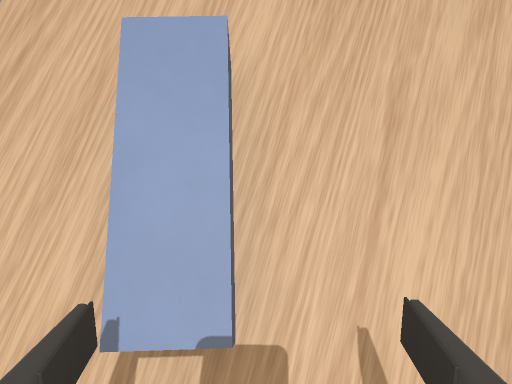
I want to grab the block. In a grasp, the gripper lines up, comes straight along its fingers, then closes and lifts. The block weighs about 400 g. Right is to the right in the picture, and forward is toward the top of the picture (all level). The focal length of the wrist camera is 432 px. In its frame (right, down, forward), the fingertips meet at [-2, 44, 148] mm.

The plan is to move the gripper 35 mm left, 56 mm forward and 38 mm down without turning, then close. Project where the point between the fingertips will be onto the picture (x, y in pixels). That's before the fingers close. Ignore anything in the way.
[174, 195]

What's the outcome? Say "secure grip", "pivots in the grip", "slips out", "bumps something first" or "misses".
secure grip
